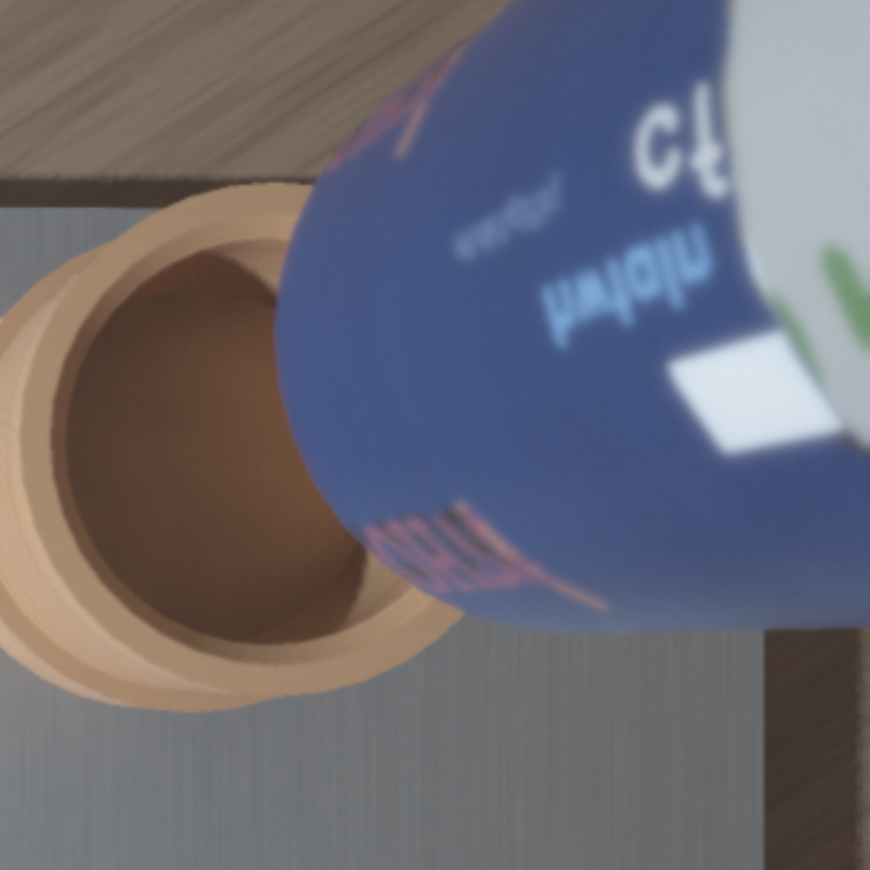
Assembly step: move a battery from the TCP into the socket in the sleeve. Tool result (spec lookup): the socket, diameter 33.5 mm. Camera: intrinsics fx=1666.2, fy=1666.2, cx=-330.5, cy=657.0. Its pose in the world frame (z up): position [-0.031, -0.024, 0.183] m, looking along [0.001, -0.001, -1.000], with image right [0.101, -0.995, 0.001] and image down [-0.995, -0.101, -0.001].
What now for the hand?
It's lined up and straight, so guide it straight in.
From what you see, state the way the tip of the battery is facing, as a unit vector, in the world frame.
[0.00, 0.00, -1.00]
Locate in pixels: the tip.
(572, 334)
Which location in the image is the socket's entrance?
(276, 439)
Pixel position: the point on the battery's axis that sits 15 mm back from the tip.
(749, 270)
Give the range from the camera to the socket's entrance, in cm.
14.5 cm
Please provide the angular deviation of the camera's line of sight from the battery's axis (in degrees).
30
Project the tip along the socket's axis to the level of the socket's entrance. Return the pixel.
(279, 439)
